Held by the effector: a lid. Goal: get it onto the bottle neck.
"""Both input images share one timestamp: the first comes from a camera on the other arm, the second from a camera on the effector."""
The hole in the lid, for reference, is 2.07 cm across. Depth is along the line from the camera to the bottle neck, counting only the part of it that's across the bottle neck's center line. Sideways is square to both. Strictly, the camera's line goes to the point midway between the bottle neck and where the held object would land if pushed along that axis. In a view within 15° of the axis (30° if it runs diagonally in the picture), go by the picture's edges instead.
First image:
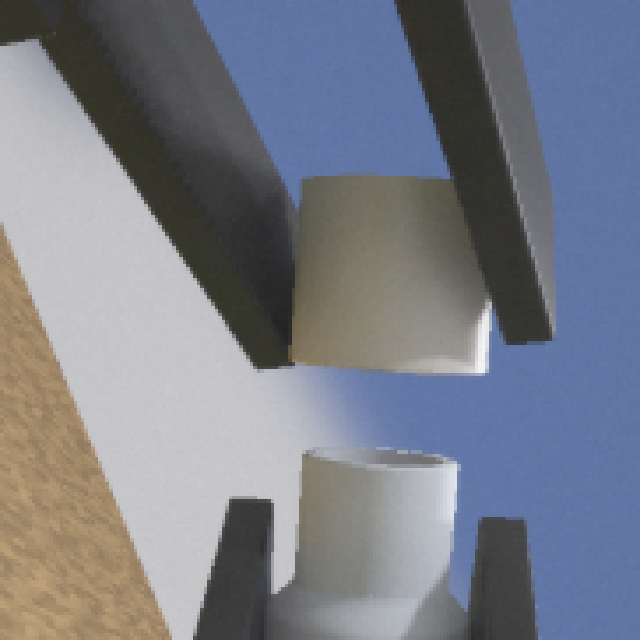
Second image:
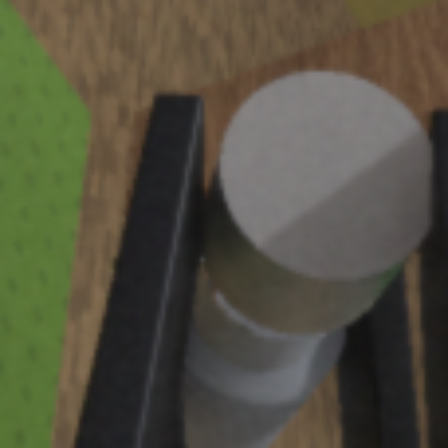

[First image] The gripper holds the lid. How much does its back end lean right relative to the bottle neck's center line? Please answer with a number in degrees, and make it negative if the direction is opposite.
0
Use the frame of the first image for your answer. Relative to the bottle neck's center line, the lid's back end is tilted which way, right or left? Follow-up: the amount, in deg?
0°
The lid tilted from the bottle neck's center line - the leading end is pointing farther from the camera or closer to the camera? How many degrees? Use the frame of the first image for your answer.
0°
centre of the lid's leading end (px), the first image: (387, 367)
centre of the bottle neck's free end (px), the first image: (380, 456)
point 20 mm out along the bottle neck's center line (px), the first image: (392, 300)
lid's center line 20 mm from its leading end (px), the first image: (398, 207)
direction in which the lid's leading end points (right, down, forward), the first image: [-0.06, 0.99, 0.15]
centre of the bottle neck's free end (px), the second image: (279, 266)
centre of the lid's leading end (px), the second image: (295, 237)
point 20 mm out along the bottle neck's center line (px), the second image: (307, 215)
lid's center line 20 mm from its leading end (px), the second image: (325, 180)
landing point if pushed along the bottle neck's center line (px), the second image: (279, 266)
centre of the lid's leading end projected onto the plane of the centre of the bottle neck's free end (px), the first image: (380, 456)
